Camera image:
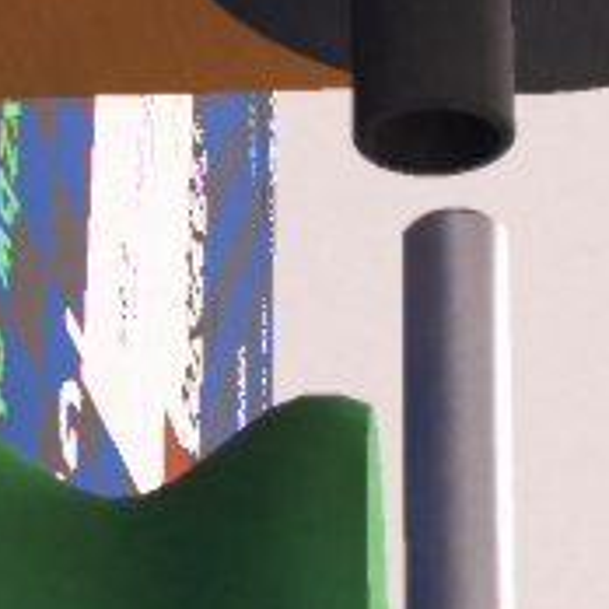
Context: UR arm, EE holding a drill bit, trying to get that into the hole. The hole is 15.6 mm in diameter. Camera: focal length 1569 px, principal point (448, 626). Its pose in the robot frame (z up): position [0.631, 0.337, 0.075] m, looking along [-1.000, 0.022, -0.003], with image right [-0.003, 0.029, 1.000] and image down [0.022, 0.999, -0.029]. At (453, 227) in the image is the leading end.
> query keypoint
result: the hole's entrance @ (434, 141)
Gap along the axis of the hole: 9.6 mm
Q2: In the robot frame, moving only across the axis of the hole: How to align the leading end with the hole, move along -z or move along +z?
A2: -z
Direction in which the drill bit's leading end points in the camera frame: [-0.01, -0.98, 0.22]
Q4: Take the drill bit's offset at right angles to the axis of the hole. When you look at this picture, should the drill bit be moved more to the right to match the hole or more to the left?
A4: left
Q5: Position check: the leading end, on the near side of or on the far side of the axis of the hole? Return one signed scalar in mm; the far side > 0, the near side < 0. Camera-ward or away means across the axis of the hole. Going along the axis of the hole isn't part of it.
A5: 2.6
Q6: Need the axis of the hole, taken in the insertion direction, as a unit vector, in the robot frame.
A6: [-0.19, -0.98, 0.00]
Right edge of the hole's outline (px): (500, 139)
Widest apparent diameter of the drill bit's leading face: 83 px
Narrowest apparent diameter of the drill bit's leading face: 38 px
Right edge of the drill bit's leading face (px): (495, 226)
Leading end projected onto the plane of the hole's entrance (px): (451, 151)
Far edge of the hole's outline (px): (435, 171)
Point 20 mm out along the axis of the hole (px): (439, 303)
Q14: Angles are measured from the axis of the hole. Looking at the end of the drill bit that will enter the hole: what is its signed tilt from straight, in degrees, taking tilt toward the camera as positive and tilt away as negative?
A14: -3.0°
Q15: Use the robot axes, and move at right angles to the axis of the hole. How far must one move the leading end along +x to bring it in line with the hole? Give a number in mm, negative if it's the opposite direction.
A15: 2.6
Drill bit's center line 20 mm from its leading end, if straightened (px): (458, 390)
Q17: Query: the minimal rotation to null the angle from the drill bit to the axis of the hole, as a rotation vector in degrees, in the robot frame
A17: [1, 0, 3]
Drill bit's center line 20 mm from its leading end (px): (456, 387)
